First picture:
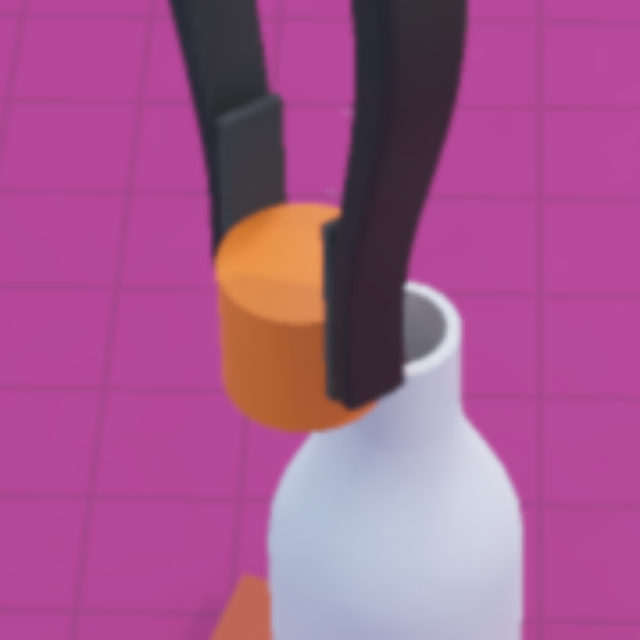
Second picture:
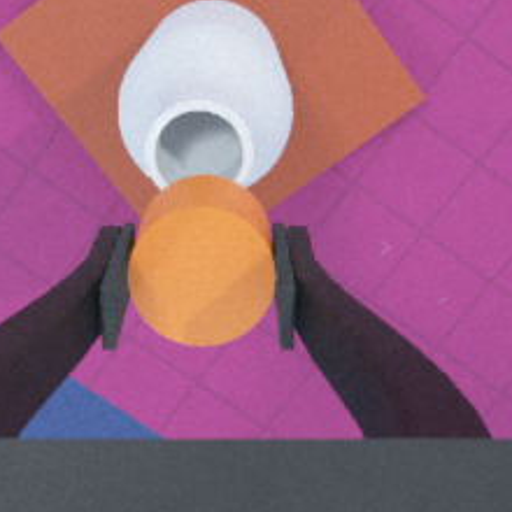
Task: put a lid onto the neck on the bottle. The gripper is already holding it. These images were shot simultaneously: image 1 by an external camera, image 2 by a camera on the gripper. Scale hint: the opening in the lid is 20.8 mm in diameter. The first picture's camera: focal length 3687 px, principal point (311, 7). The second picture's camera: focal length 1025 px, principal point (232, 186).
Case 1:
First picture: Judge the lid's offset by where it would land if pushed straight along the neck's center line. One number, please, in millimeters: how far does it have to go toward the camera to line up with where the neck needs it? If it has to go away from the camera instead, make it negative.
-9 mm
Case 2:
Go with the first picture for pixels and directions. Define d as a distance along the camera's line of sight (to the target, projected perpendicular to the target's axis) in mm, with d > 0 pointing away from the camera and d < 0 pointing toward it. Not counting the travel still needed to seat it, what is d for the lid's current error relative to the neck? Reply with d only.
-9
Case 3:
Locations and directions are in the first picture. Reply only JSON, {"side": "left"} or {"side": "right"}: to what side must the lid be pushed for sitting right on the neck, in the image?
{"side": "right"}
